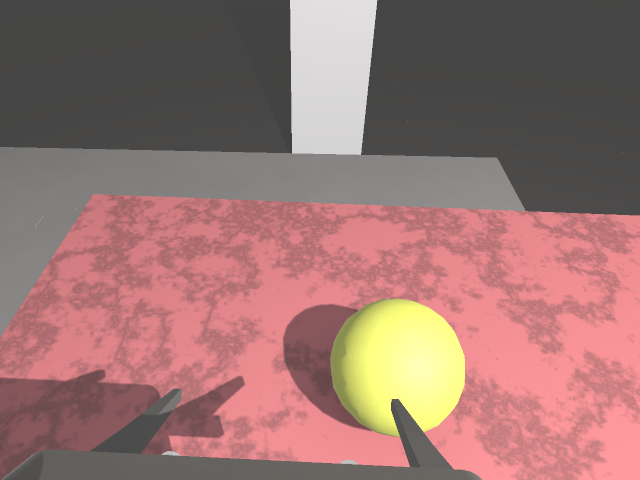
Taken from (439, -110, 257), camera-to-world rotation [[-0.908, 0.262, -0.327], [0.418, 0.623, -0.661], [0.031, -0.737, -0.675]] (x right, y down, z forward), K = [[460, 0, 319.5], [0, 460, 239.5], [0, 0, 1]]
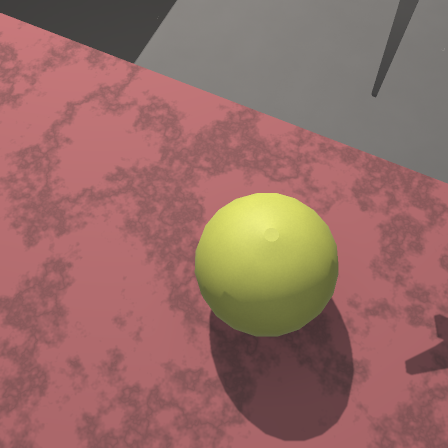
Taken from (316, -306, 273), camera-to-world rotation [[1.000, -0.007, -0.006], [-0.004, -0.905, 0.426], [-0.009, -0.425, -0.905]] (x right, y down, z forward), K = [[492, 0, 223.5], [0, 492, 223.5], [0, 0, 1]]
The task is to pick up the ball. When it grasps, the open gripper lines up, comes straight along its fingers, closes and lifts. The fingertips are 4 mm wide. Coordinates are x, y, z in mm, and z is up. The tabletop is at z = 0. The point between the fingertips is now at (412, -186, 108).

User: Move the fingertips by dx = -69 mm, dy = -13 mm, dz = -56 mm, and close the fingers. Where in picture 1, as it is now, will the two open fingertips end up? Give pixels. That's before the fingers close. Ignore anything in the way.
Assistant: (334, 376) and (481, 383)

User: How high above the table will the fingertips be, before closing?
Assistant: 52 mm

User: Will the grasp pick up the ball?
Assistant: No.
